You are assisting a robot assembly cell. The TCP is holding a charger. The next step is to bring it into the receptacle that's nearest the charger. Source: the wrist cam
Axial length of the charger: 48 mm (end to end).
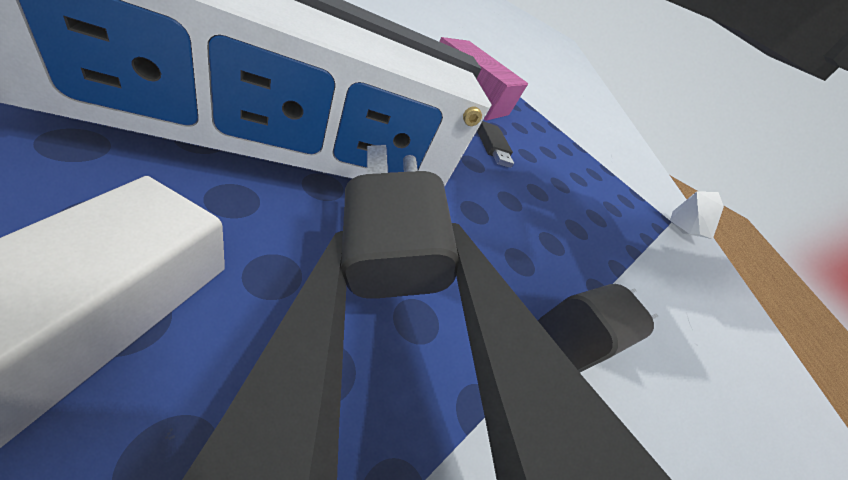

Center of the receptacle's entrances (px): (386, 136)
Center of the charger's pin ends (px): (393, 160)
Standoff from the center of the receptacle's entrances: 9.0 mm
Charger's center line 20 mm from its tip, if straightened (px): (399, 198)
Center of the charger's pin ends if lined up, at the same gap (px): (389, 150)
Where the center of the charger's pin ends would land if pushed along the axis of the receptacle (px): (390, 146)

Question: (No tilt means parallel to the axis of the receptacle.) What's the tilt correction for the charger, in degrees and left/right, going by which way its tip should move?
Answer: 3° left

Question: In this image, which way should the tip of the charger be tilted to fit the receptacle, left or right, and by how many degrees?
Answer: Left, 3 degrees

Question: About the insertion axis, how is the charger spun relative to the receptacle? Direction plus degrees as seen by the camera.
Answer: CCW 23°

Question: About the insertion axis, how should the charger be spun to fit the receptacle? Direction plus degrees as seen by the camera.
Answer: CW 23°

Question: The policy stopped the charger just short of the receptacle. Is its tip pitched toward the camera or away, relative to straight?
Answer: Its tip is pitched toward the camera.

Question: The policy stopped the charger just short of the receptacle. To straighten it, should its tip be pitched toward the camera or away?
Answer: Its tip should be pitched away from the camera.

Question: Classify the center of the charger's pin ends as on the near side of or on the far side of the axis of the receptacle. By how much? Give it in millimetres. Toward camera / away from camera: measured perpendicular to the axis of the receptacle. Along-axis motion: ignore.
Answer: 4.2 mm to the far side

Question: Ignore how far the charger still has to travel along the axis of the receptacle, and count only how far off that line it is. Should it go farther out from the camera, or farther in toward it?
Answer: Farther in toward the camera, 4.2 mm.
